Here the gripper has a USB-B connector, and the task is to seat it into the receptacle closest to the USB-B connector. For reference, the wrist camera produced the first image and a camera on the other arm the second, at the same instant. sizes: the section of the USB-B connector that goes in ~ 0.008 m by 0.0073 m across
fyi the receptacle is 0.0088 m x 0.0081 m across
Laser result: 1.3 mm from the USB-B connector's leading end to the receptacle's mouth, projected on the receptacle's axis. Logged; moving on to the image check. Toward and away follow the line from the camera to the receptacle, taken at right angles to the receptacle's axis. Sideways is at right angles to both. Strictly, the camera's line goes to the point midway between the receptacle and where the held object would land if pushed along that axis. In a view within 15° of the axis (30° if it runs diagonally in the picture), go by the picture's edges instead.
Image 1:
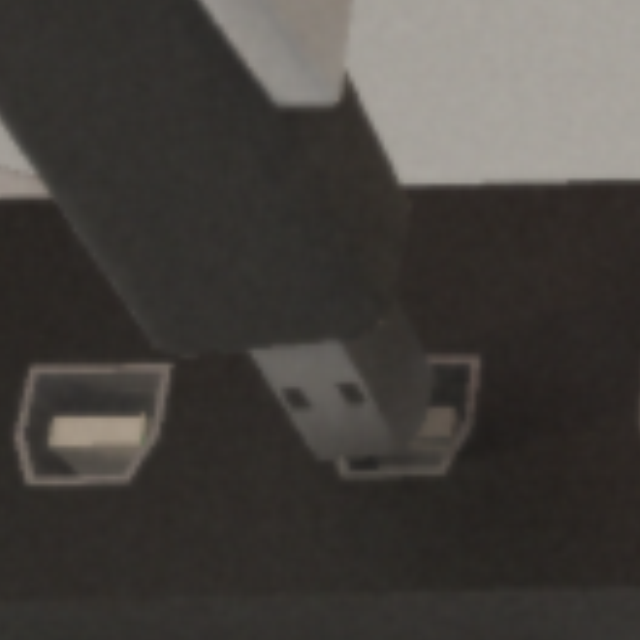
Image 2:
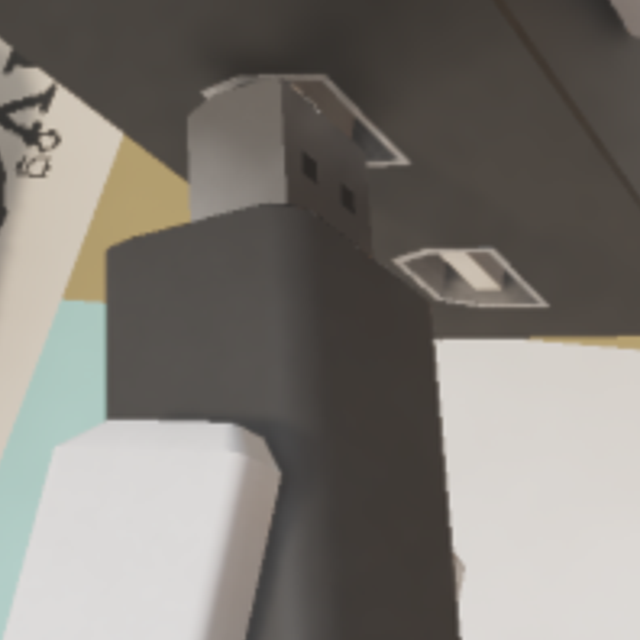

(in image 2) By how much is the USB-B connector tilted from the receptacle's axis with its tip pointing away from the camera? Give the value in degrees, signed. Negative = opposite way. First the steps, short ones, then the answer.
If it were straight, the USB-B connector would be seen about 60° from end-on
It's seen about 52° from end-on
Its tail end leans 60 - 52 = 8° closer to the camera, so its tip points farther from the camera
So: 8

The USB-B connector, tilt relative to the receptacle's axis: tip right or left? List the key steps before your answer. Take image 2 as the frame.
Tip at [272, 126]
30 mm back along its center line: [293, 531]
If it were straight, that would be at [195, 548]
The difference has a component of 91.6 px right
At about 20.13 px/mm, that's 91.6 / 20.13 = 4.6 mm
Its tail end leans asin(4.6 / 30) = 9° that way, so its tip points left
So: Left

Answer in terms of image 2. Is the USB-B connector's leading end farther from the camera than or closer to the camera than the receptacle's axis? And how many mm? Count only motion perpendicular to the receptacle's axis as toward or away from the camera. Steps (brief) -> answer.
Image 2: tip at [272, 126], receptacle at [304, 123]
Image 1: tip at [370, 419], receptacle at [401, 416]
Let g be the gap along the axis, d the offset away from image 2's camera, and s the offset to the right in image 2
s ≈ -1.7 mm
In image 2 it looks 0.9 mm out along the axis: 0.86 g + 0.51 d = 0.9
In image 1 it looks 0.9 mm out along the axis: 0.63 g - 0.75 d + 0.19 s = 0.9
Solving: g = 1.3 mm, d = -0.5 mm
So: Closer, 0.5 mm
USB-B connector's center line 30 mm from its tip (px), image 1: [131, 6]
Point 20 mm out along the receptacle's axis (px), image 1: [256, 222]
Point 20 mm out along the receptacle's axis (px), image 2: [257, 389]
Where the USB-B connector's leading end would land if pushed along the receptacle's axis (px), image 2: [275, 110]
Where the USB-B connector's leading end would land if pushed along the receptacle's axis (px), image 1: [378, 430]
